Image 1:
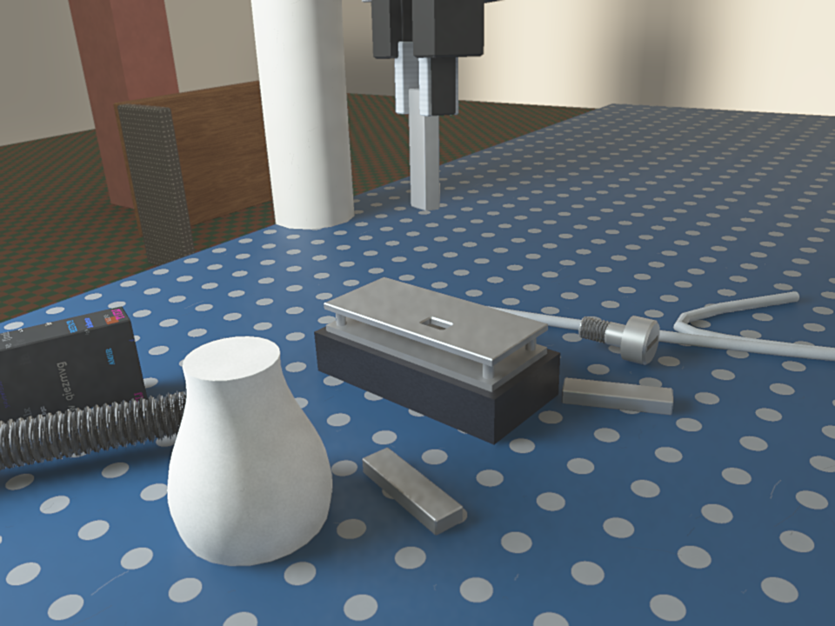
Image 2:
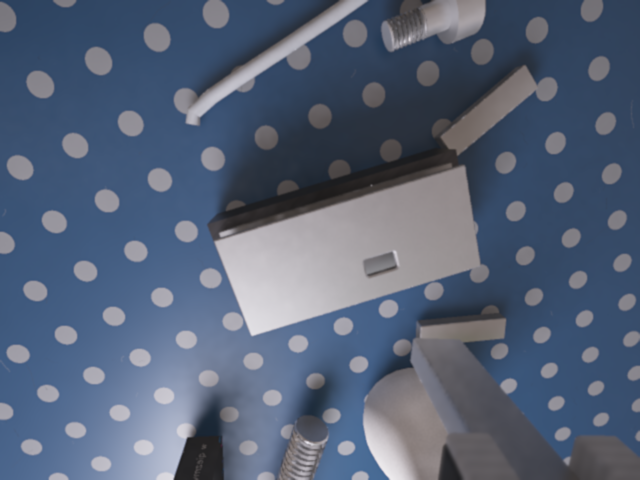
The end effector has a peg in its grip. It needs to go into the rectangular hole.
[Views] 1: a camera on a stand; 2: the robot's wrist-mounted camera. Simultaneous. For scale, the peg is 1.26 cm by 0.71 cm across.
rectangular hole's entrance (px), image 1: (436,323)
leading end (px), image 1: (425,207)
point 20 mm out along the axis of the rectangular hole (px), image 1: (435,282)
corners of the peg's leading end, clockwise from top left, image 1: (412,206), (424,205), (438,209), (426,210)
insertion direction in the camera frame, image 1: [0.04, 0.91, 0.41]
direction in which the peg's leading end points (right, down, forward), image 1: [0.02, 0.95, 0.33]
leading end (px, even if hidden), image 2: (435,350)
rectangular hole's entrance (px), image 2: (381,264)
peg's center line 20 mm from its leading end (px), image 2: (469,401)
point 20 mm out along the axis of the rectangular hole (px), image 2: (395,283)
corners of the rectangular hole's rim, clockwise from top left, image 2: (363,260), (394,251), (398,268), (367,277)
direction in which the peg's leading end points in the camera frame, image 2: [-0.03, -0.21, 0.98]
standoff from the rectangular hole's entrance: 55 mm
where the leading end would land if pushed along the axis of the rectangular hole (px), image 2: (380,273)
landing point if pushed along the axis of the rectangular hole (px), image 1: (429,325)
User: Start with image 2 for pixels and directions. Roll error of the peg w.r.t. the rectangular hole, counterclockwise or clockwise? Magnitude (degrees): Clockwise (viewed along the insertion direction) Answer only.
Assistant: 19 degrees clockwise
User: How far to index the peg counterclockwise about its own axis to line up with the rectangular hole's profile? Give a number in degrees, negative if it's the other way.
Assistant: 19
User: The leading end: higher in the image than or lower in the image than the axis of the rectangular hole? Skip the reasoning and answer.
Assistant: lower
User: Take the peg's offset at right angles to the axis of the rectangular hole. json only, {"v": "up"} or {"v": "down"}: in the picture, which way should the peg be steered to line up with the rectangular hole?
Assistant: {"v": "up"}
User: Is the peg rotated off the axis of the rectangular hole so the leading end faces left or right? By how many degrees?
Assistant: 4 degrees right
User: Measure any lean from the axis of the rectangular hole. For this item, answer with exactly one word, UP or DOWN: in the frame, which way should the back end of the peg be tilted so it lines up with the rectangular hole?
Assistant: DOWN
